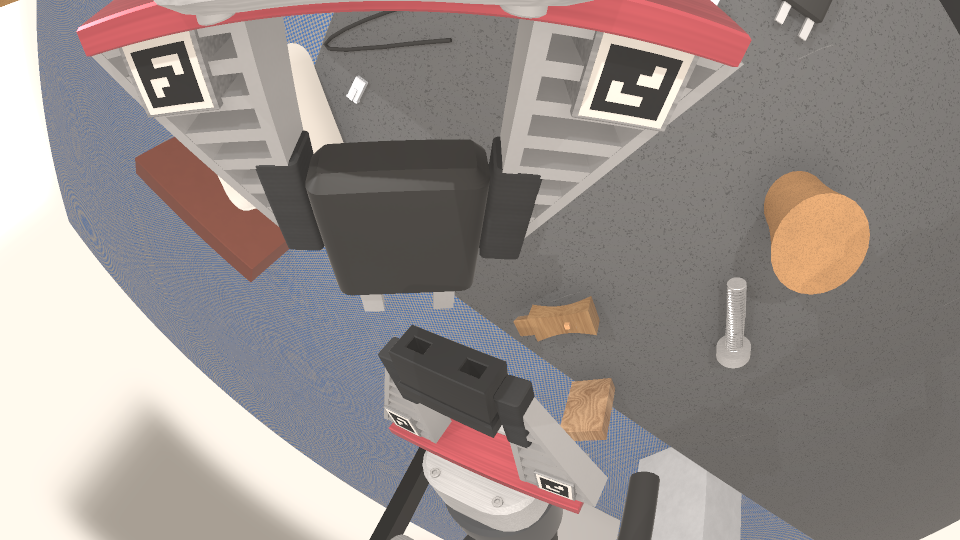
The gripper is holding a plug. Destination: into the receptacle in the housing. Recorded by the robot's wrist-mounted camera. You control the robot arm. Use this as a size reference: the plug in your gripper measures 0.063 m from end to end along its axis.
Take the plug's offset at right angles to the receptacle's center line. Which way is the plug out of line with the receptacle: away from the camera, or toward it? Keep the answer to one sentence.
It is out of line away from the camera.

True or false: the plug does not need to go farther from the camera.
True

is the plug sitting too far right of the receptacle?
no

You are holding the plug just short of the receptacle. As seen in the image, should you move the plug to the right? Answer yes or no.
Yes

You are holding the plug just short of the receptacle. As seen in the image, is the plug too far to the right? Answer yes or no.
No

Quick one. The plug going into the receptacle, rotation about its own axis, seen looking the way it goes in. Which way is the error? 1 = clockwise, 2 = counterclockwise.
2

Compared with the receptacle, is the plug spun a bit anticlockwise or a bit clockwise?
anticlockwise

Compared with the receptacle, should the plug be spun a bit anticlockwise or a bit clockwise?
clockwise

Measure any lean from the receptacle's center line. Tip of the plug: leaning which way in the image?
Left

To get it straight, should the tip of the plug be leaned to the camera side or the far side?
Lean it 20° to the camera side.

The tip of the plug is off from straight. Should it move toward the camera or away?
toward

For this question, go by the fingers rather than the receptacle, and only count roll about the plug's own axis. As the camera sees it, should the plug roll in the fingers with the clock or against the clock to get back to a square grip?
with the clock

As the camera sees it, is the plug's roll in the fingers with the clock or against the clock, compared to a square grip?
against the clock

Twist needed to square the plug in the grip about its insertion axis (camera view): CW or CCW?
CW
